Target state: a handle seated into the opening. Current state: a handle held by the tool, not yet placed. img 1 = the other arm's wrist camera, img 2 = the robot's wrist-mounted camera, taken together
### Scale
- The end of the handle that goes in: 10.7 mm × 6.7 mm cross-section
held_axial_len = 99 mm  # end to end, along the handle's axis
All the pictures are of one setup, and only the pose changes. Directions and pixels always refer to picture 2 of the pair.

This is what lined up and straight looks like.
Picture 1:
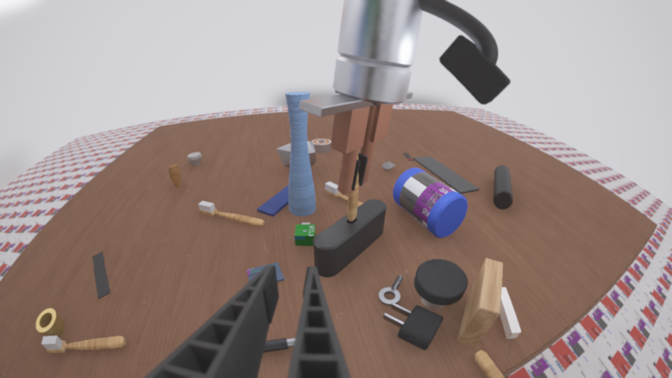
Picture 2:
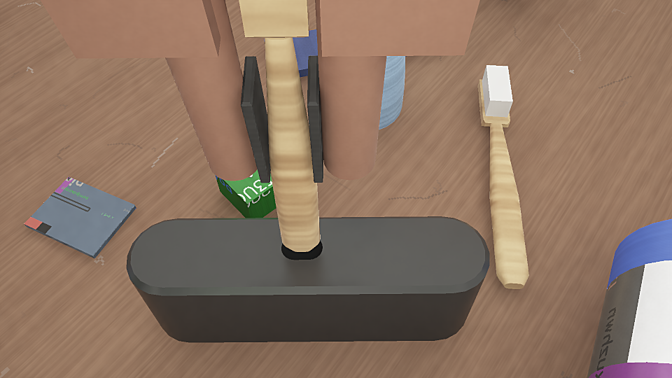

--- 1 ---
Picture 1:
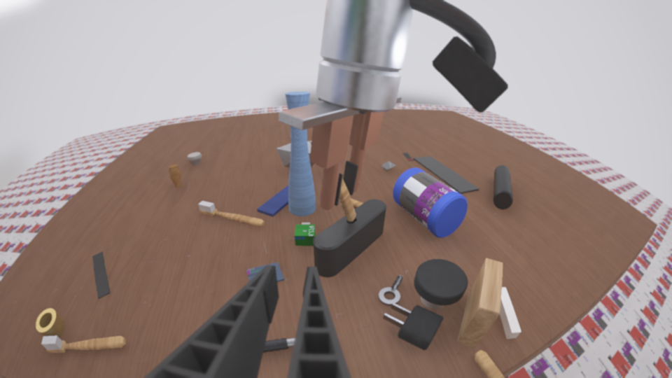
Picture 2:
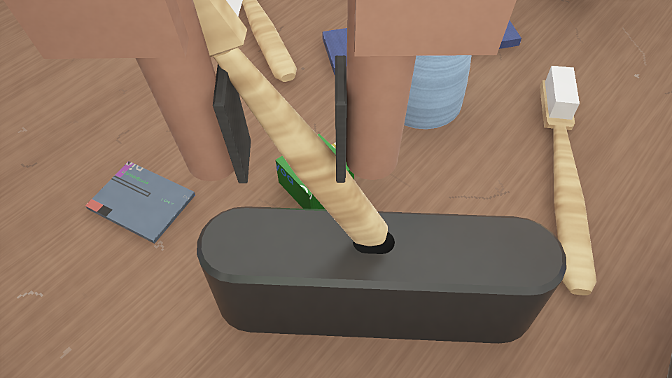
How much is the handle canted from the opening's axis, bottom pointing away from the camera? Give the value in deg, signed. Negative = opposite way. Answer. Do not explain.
+3.2
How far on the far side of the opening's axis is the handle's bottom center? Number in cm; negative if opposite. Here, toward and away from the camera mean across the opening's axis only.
0.0
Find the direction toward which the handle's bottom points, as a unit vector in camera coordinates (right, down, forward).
[0.43, 0.54, 0.73]
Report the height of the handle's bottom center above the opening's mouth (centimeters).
0.1

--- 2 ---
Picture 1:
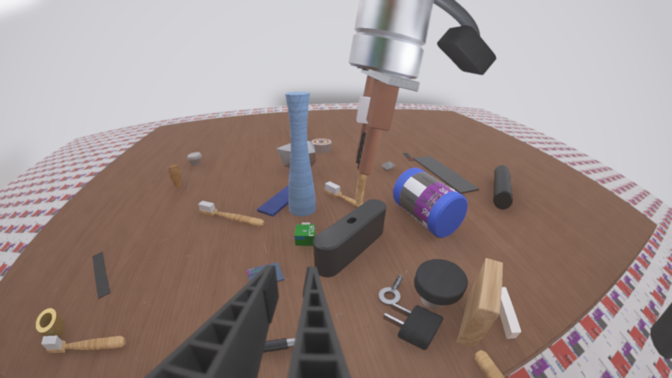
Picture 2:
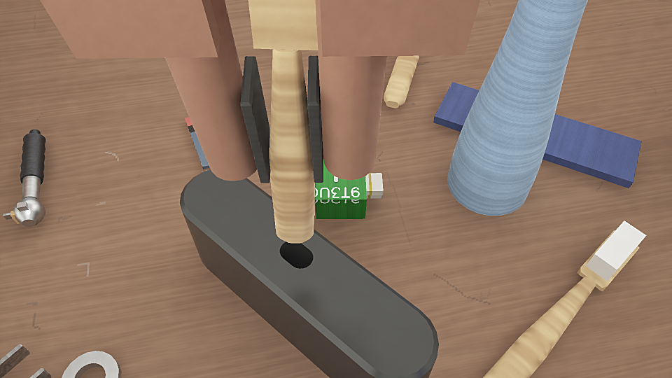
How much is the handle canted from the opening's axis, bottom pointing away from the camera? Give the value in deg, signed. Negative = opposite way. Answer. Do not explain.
+5.2
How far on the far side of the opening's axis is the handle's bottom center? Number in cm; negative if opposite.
-0.5
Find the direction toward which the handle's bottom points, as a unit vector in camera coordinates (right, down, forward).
[-0.04, 0.53, 0.85]
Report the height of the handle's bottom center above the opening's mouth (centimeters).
1.9

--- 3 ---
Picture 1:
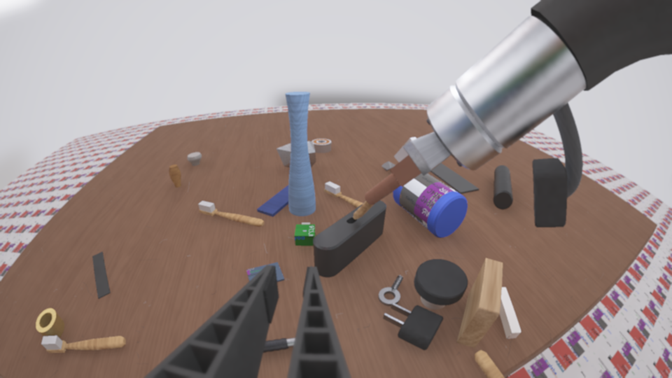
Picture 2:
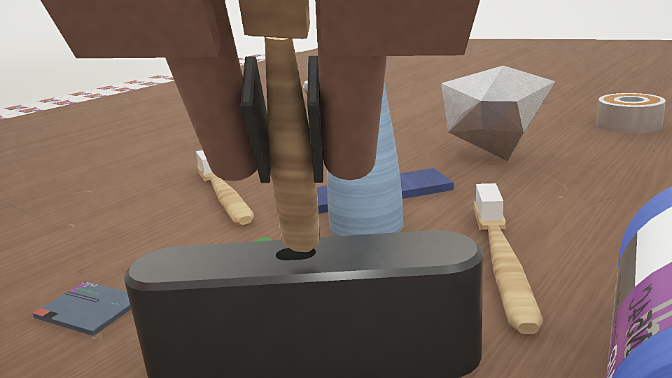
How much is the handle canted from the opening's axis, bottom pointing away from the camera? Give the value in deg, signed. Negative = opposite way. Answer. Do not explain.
+32.9
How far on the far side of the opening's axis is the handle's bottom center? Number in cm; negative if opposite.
-0.3
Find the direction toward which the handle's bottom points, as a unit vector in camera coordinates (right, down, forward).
[0.00, 0.60, 0.80]
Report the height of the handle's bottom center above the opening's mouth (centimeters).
0.4

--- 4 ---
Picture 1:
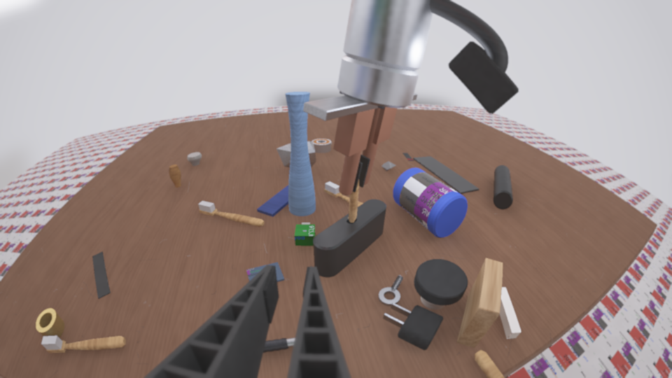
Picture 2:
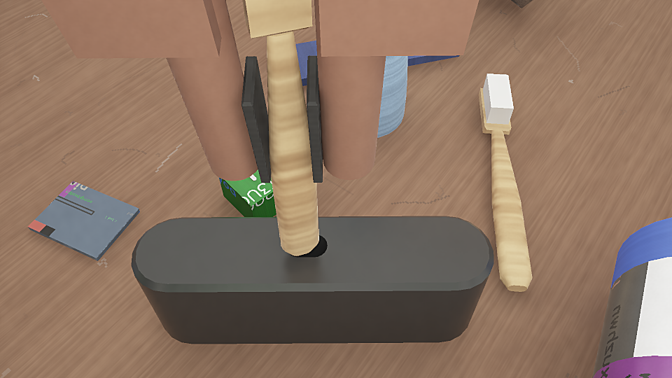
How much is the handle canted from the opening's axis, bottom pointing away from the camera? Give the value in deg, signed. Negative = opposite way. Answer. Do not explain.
+0.8
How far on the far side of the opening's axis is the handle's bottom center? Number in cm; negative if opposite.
-0.2
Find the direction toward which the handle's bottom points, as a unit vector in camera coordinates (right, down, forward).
[0.00, 0.62, 0.79]
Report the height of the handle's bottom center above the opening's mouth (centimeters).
0.1

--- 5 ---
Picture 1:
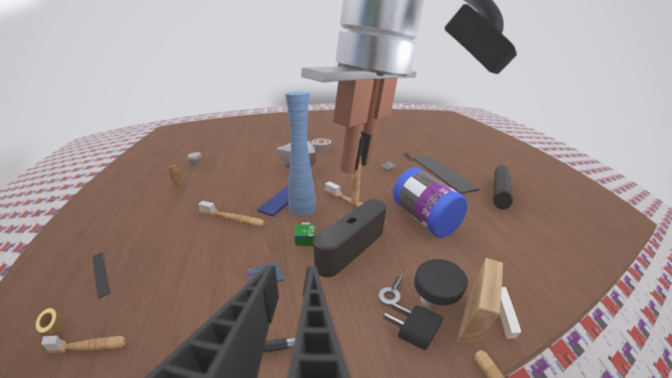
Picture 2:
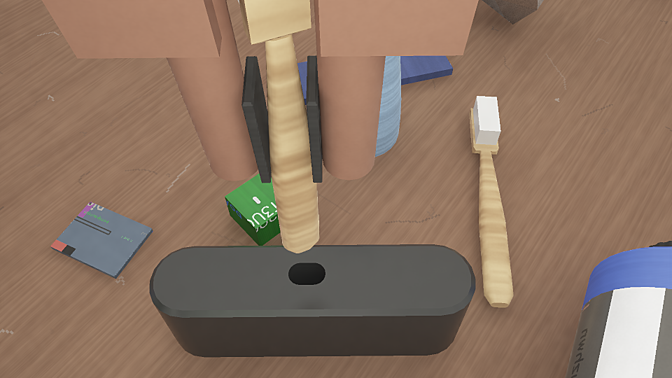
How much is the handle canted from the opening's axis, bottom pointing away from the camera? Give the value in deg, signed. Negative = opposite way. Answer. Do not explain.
0.0
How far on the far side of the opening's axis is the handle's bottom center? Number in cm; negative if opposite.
-0.2
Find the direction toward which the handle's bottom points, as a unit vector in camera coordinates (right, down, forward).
[0.00, 0.60, 0.80]
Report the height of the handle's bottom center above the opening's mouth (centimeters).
2.2
